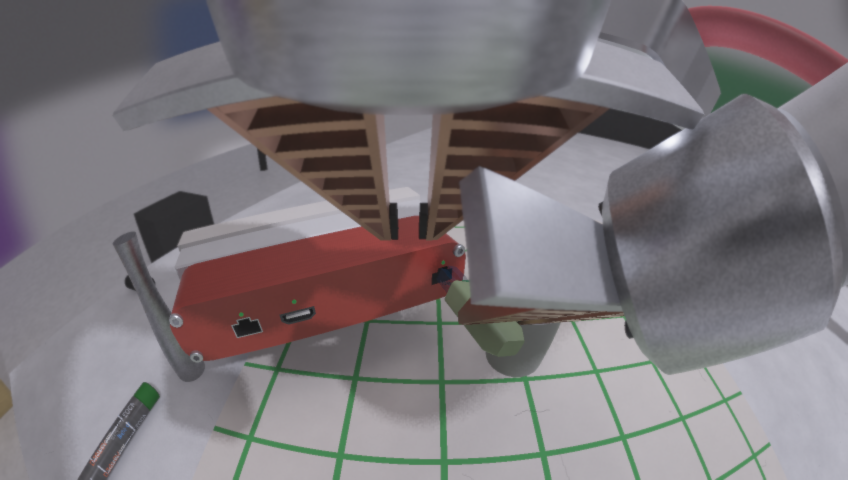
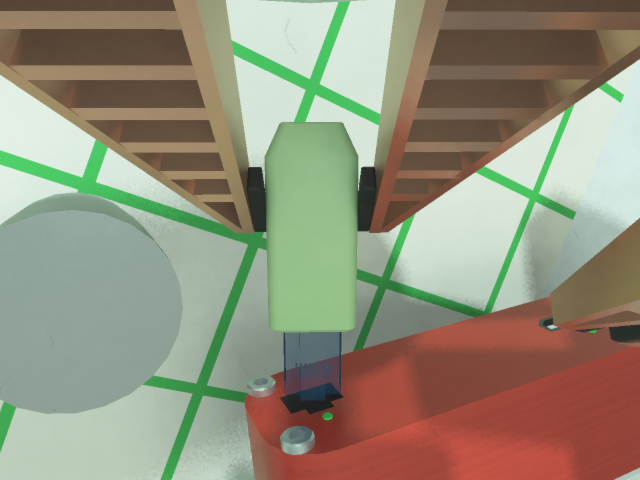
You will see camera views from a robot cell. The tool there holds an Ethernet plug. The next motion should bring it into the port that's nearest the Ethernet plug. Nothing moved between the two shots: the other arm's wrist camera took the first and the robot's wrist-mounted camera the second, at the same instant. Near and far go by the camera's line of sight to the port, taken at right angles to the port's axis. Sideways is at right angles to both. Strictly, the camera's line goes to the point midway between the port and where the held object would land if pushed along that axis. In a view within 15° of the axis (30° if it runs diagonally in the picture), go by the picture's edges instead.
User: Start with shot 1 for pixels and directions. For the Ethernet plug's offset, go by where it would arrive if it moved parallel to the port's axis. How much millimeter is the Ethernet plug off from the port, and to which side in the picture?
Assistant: 2.5 mm to the right

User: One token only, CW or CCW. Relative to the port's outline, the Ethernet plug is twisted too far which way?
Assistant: CW

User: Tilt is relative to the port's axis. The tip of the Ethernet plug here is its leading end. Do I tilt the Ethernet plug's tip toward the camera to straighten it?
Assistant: Yes.

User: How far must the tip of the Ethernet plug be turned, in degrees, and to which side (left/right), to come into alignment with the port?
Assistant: 3 degrees, left

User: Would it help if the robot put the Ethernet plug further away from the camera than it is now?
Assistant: Yes

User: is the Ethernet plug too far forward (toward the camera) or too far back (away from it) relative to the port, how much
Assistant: too far forward, 2.1 mm

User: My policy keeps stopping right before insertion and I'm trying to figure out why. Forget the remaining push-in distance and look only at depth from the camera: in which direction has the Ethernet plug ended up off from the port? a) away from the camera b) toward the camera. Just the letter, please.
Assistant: b
